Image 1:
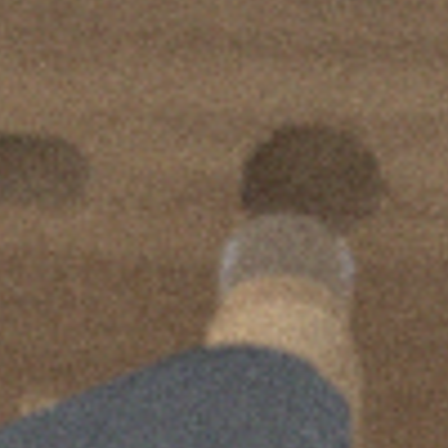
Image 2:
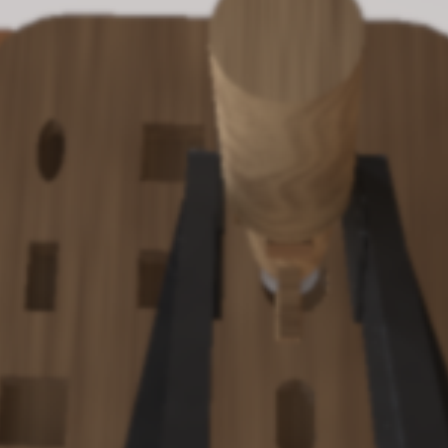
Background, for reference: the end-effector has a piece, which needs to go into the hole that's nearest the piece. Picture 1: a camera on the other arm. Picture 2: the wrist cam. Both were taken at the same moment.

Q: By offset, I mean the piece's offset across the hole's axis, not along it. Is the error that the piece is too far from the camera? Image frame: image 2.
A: No
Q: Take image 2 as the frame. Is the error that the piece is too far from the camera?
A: No
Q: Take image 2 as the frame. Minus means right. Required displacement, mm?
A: -1.1 mm
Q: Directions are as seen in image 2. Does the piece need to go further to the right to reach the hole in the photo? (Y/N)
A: Y
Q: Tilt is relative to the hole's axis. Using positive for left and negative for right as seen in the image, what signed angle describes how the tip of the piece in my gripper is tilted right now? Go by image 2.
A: -3°
